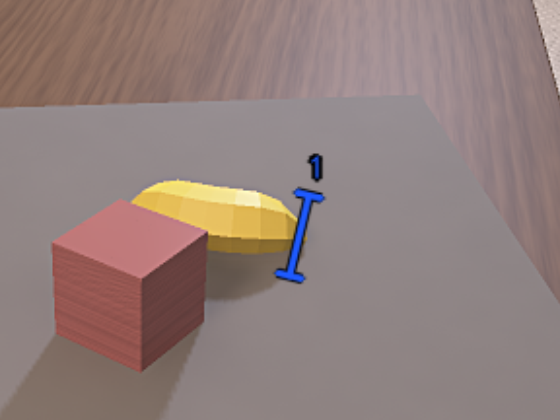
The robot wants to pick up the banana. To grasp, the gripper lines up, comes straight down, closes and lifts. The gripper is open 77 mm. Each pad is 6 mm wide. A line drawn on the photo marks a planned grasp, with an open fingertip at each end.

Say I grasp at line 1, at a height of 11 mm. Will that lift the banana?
No
